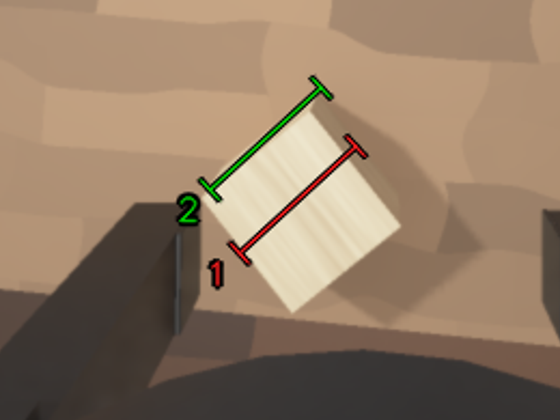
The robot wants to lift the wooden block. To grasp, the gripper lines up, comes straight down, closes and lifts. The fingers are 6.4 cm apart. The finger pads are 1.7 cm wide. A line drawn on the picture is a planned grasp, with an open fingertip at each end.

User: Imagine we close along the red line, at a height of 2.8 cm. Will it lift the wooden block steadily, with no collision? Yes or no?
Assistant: Yes
